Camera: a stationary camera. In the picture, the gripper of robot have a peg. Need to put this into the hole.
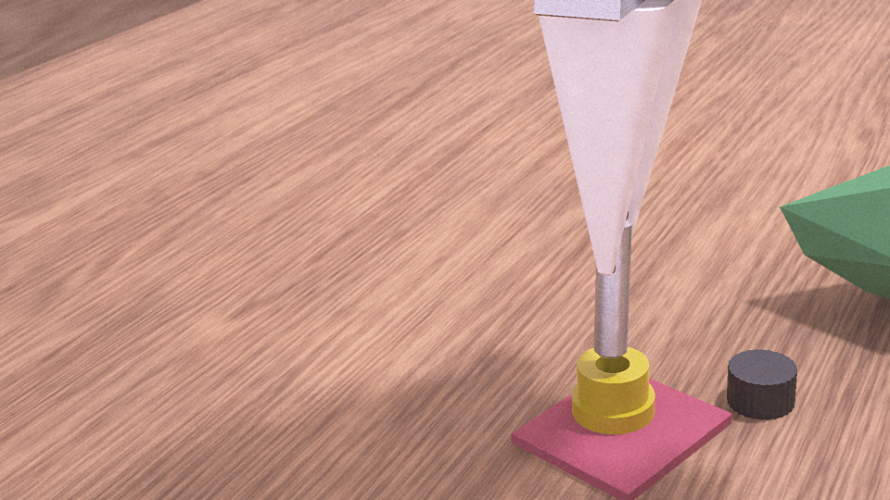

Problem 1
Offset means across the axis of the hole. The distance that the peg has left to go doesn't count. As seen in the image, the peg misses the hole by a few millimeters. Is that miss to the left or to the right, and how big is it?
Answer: To the left, 0.7 mm

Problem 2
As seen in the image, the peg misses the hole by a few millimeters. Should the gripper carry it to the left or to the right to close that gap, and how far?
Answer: To the right, 0.7 mm

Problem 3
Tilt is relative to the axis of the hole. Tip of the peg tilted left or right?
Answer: Left

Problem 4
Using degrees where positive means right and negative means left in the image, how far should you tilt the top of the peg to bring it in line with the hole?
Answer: -2°

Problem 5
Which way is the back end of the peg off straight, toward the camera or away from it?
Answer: Away from the camera, by 8°.

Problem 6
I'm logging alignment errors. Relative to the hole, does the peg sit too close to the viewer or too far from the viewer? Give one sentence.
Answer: It sits too close to the viewer.

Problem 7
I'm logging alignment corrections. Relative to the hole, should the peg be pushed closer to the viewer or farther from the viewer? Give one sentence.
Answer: It should be pushed farther from the viewer.
